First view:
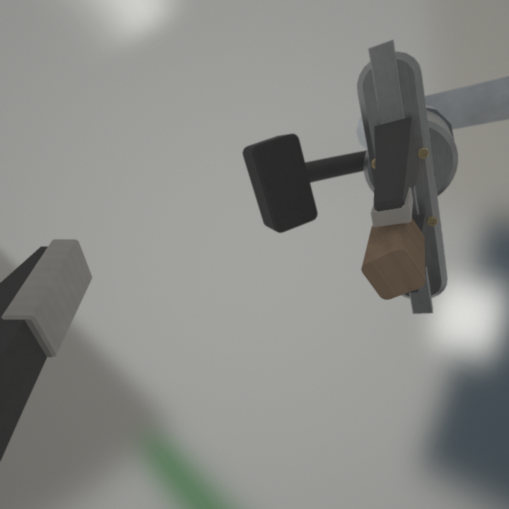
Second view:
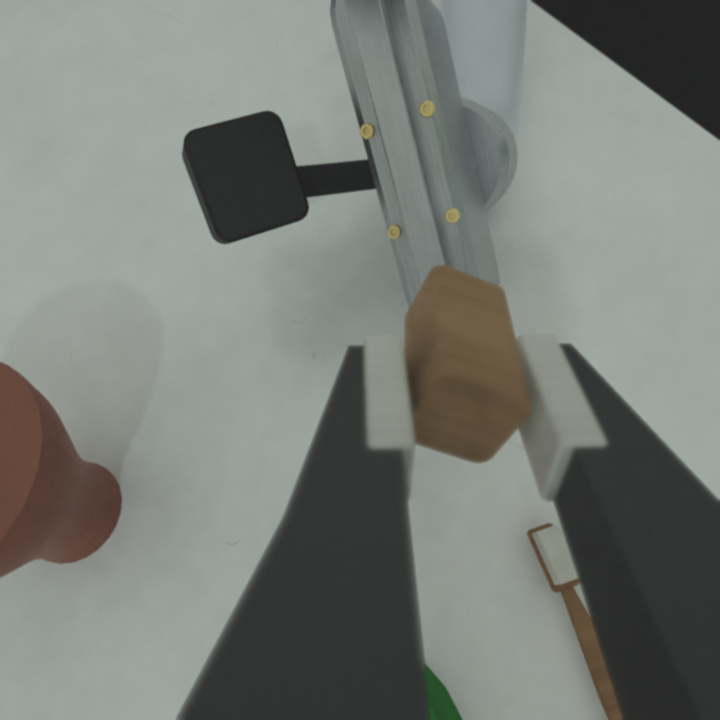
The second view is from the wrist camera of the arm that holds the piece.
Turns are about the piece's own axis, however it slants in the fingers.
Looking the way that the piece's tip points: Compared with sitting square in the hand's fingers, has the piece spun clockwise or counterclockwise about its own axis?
clockwise
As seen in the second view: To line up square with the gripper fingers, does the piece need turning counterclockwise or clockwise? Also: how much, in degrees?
21 degrees counterclockwise
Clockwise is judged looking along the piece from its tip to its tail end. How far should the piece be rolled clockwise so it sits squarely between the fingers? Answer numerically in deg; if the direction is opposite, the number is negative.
21
